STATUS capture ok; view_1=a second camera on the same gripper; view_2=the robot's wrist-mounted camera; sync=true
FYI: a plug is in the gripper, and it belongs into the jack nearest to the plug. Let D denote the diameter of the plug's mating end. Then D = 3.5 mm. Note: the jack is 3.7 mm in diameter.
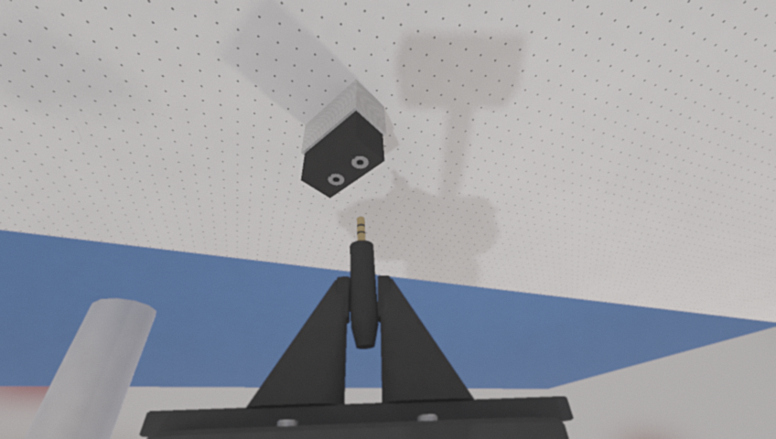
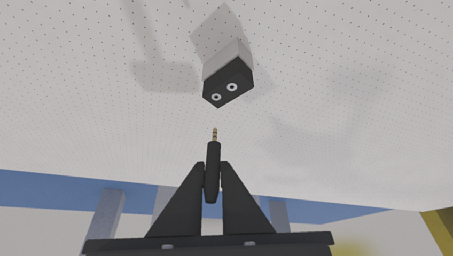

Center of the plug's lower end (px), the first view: (360, 217)
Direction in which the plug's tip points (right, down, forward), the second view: [0.01, -0.79, 0.61]
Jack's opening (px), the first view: (360, 162)
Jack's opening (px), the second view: (216, 97)
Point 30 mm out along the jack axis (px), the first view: (360, 210)
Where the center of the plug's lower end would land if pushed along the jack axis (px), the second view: (216, 96)
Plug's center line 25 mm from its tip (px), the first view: (362, 270)
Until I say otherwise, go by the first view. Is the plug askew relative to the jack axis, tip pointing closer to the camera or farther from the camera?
Closer
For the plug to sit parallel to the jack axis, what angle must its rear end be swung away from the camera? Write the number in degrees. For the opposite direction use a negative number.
-2
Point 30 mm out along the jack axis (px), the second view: (215, 125)
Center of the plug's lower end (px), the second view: (215, 128)
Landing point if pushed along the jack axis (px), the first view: (360, 163)
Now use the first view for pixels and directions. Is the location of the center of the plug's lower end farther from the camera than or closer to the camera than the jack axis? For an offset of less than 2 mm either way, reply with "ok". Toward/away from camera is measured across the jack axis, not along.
ok
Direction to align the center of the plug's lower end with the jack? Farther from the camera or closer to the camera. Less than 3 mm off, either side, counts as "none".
none
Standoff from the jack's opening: 33.5 mm
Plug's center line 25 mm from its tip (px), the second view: (213, 158)
